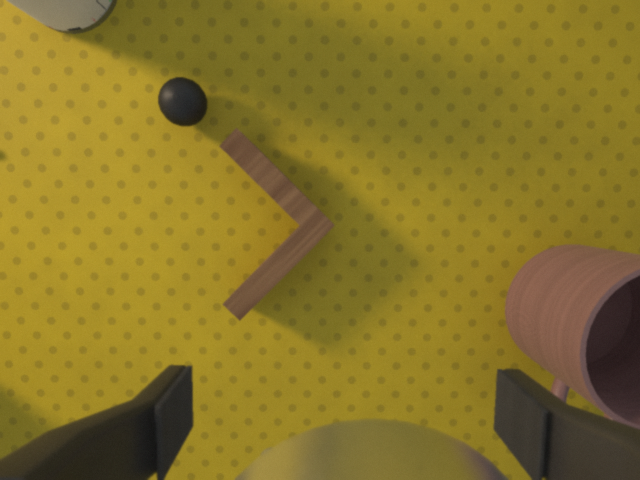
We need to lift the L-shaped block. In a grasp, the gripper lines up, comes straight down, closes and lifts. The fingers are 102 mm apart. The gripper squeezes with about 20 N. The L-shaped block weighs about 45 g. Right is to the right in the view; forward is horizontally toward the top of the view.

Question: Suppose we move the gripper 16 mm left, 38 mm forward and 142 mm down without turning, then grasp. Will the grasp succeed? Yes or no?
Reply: Yes
